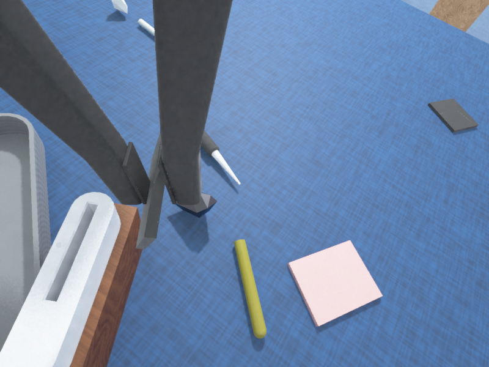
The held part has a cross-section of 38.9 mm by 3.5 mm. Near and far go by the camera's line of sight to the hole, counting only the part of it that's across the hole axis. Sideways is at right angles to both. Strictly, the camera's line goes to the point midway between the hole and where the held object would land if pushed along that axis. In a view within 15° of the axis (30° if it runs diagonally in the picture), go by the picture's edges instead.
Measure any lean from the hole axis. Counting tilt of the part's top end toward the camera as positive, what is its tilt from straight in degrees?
18°
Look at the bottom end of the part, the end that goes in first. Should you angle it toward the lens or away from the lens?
toward
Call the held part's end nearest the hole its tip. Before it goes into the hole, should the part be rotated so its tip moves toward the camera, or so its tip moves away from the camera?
It should be rotated so its tip moves toward the camera.
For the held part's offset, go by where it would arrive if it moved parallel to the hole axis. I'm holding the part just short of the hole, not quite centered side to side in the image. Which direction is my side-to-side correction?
Leftward.
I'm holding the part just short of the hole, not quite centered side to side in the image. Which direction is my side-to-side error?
Rightward.
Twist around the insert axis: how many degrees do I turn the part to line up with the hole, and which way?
6°, clockwise
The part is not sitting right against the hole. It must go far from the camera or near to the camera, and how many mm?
Near to the camera, by 2 mm.
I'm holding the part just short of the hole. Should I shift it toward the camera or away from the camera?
I should shift it toward the camera.
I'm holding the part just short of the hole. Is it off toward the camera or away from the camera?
It's off away from the camera.
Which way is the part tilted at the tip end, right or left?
Left
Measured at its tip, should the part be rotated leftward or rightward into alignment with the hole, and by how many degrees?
Rightward, 3°
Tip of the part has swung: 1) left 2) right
1
